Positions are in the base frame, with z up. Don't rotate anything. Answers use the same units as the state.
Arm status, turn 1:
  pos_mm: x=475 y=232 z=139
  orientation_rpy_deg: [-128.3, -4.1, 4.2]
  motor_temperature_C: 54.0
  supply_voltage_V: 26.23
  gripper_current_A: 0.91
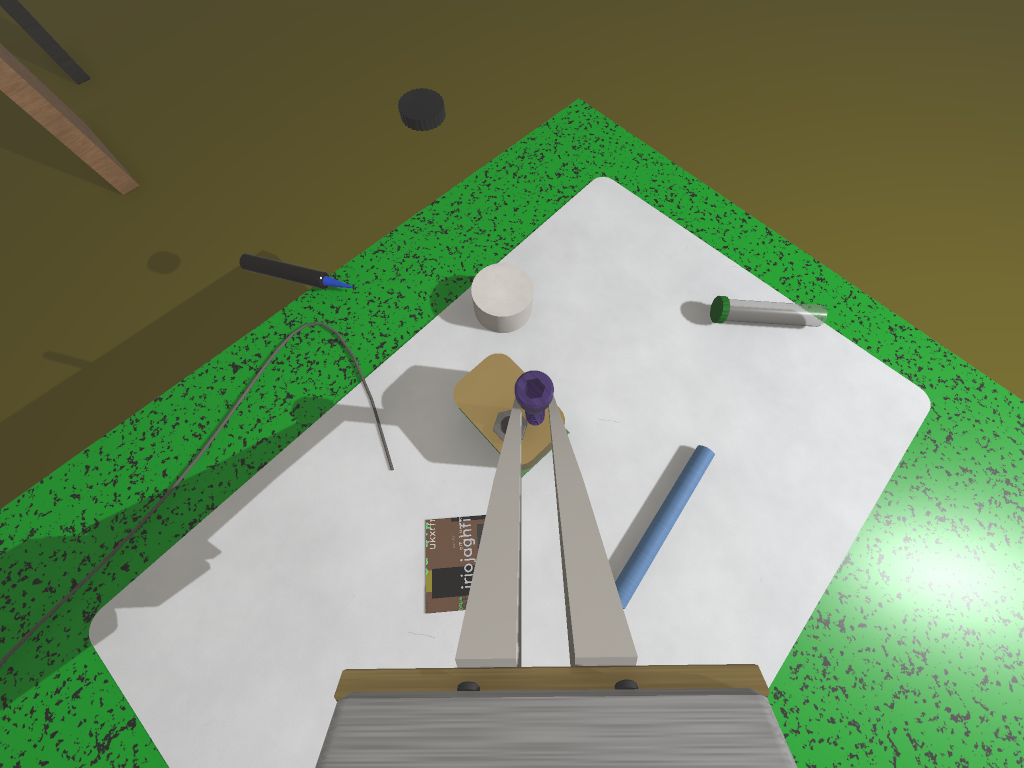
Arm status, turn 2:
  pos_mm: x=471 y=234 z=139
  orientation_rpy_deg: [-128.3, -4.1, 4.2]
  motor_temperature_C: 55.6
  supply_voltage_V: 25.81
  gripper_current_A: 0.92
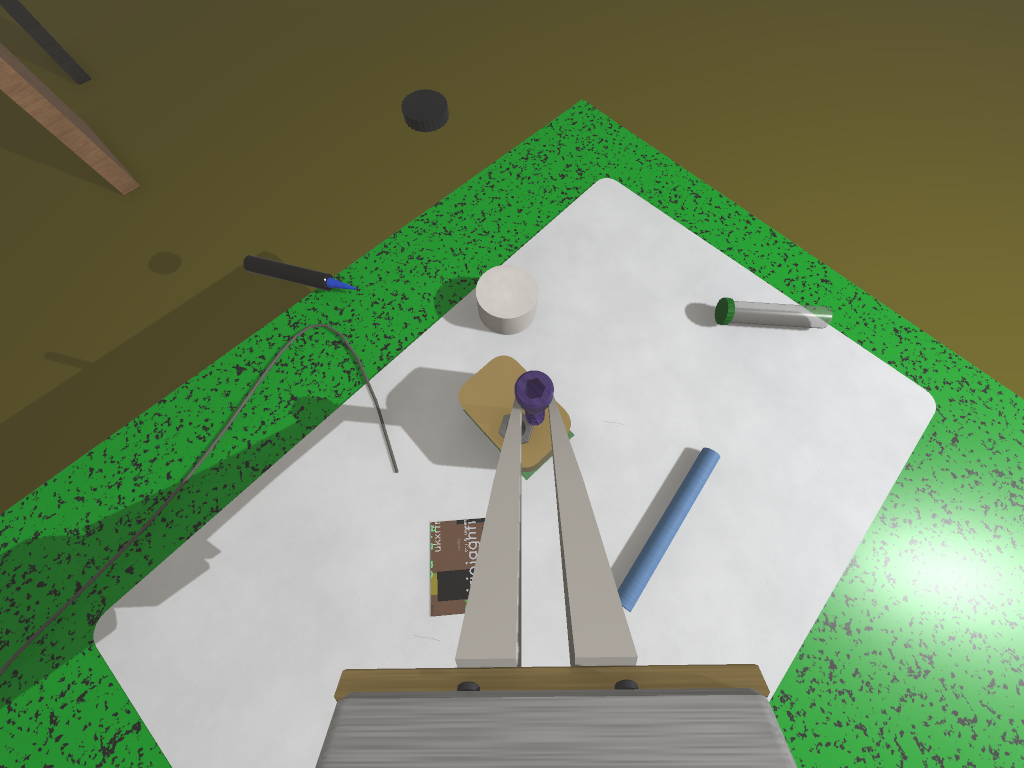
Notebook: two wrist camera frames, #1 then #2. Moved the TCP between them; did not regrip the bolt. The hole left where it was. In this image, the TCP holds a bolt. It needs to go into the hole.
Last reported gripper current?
0.92 A

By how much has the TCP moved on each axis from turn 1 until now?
x=-4 y=2 z=0
